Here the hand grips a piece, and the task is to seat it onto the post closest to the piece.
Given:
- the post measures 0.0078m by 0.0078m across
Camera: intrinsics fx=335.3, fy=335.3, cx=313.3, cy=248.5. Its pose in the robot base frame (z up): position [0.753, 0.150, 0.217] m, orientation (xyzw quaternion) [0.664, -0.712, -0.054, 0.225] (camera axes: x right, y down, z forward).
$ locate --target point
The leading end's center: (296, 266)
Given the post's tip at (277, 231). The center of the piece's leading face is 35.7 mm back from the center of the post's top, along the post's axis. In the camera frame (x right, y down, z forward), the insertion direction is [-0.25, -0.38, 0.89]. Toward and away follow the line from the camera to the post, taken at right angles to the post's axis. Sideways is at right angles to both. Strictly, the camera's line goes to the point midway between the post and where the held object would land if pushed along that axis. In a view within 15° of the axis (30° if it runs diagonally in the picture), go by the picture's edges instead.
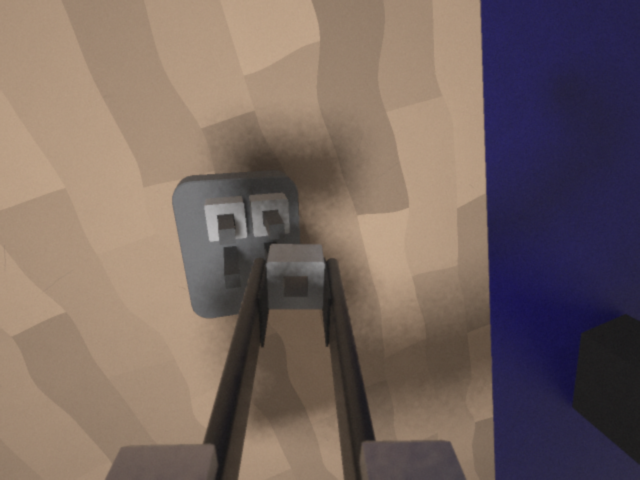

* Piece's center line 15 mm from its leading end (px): (295, 286)
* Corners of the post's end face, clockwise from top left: (268, 225), (284, 223), (285, 238), (269, 239)
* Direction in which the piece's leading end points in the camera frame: [-0.03, -0.43, 0.90]
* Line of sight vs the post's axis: 21 deg
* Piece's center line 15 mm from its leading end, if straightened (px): (304, 283)
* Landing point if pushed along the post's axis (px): (282, 236)

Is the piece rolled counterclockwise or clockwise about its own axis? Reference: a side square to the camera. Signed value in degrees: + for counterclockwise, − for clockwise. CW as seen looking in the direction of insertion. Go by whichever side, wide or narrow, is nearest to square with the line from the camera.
+2

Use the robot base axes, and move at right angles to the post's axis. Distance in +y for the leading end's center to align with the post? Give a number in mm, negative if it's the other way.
+2.3

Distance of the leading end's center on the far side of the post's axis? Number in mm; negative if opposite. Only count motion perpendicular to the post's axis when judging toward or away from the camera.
+3.6

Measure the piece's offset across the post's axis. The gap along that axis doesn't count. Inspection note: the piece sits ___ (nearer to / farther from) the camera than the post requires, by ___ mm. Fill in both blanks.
Farther from, 3.6 mm

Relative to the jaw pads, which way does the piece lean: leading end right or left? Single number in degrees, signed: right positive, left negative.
0

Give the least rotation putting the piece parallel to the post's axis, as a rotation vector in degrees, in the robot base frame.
[12, 3, 0]

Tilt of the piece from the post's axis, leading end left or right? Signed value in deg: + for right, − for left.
+13

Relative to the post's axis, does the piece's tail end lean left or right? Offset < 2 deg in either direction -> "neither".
Left

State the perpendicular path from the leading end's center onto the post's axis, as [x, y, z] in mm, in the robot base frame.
[3.0, 2.3, 0.0]

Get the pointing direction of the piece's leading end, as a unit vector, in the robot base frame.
[0.05, -0.22, -0.98]
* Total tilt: 13 deg
